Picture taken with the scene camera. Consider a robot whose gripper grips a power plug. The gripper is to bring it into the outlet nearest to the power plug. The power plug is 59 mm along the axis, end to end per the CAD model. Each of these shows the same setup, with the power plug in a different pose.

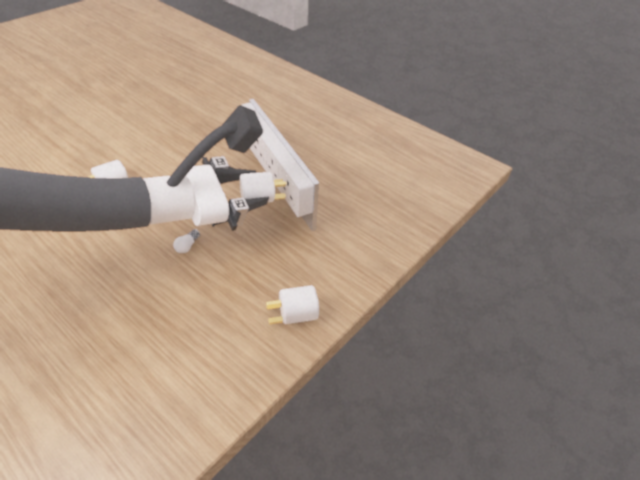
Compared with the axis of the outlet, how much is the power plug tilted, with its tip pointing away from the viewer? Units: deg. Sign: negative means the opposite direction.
-8
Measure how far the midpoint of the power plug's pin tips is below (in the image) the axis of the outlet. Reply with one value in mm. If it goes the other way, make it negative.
-3.6
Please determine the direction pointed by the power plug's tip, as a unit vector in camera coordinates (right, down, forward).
[0.96, -0.11, 0.24]

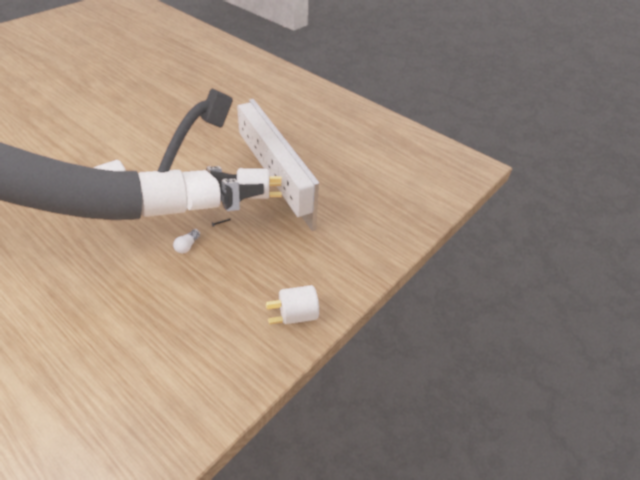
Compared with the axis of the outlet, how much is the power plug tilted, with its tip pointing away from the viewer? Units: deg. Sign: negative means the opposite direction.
-16
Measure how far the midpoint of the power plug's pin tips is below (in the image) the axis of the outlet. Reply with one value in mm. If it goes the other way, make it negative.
-7.6
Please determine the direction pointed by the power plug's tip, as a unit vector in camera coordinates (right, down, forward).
[0.99, -0.01, 0.11]
